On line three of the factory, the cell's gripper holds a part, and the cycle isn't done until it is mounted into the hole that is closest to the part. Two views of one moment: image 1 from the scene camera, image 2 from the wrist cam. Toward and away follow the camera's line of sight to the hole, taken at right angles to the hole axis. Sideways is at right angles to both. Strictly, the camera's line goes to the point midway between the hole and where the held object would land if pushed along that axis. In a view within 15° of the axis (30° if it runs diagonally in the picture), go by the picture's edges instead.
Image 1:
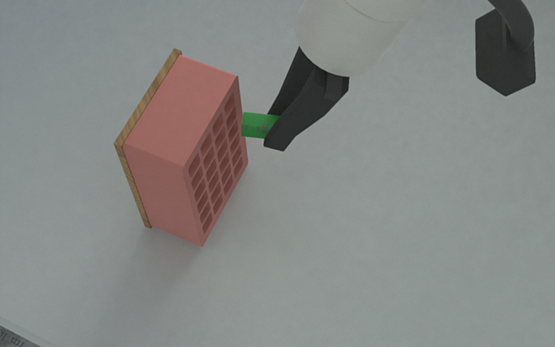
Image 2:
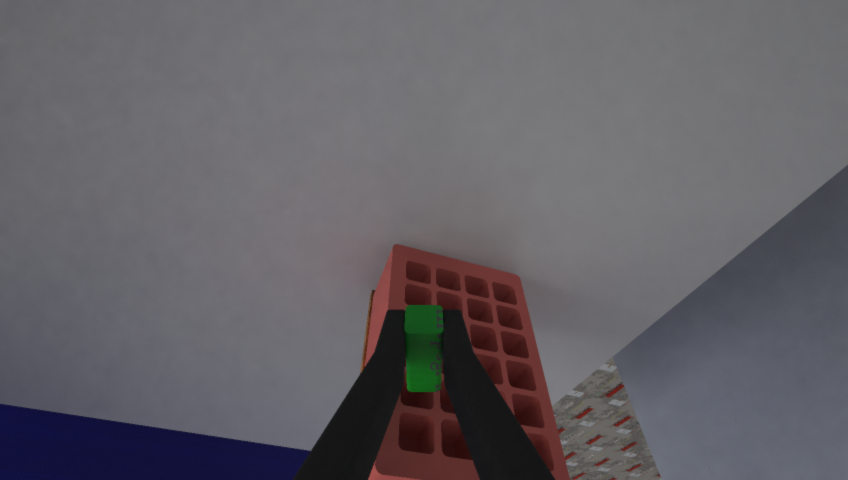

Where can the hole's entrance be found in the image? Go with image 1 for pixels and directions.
(231, 118)
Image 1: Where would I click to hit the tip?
(242, 124)
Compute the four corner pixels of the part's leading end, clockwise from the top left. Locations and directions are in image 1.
(243, 110), (243, 121), (241, 137), (241, 127)
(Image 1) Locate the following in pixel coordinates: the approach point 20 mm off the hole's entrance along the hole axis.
(256, 128)
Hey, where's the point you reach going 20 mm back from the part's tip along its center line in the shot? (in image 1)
(269, 127)
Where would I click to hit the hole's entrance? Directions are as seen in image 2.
(417, 390)
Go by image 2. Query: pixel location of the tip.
(424, 376)
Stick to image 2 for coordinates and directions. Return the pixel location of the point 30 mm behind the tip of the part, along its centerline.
(424, 329)
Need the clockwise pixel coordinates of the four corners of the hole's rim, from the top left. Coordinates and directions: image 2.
(401, 372), (433, 378), (433, 410), (400, 404)
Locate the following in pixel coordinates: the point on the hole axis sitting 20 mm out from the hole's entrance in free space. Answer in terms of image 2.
(433, 366)
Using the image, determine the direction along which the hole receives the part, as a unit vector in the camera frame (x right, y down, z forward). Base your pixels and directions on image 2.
[-0.33, 0.71, 0.62]
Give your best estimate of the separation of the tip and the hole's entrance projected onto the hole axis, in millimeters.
9 mm
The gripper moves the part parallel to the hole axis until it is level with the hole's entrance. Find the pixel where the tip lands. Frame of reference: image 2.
(417, 386)
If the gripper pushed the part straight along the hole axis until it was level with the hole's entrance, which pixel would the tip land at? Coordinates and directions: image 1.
(231, 120)
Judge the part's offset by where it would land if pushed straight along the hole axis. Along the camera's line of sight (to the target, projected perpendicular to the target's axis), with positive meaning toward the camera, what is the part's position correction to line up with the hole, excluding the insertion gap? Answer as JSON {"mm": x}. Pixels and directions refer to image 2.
{"mm": 2}
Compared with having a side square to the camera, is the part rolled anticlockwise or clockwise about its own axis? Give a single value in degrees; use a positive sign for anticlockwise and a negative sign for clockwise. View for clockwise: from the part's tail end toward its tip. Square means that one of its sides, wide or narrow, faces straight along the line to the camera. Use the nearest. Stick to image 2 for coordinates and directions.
0
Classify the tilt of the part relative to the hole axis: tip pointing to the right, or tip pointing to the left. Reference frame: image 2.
Right
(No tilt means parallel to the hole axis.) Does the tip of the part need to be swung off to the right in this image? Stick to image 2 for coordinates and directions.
No.
